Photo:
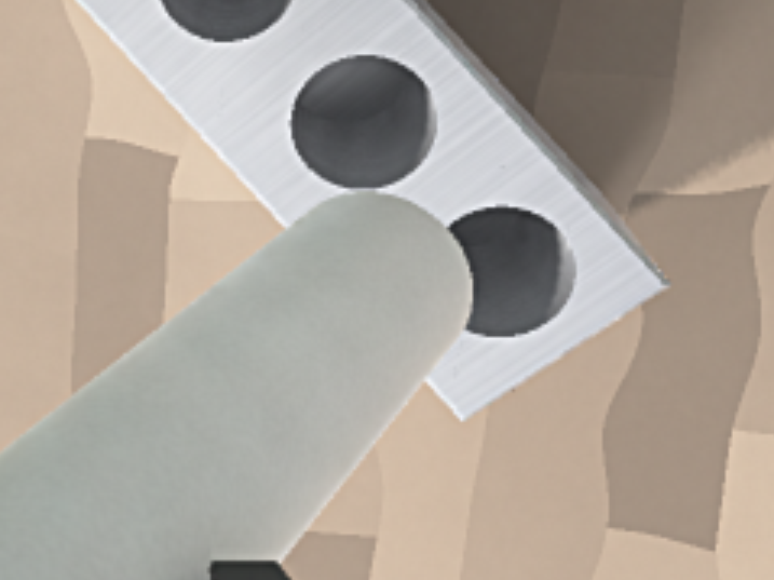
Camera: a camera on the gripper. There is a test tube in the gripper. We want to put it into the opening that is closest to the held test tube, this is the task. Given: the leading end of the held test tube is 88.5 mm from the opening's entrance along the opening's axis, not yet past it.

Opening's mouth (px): (363, 123)
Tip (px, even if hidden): (376, 279)
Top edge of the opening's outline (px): (369, 55)
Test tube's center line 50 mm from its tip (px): (240, 413)
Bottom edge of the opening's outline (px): (356, 189)
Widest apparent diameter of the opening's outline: 147 px
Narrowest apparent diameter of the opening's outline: 134 px
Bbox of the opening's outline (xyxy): [290, 55, 437, 189]
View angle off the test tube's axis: 25.2°
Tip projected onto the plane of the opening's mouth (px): (342, 126)

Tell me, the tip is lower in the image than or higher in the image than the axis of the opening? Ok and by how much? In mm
Lower, 1 mm

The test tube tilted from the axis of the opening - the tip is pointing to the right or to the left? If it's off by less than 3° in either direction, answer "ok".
Right

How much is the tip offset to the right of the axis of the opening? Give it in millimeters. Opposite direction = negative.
-4
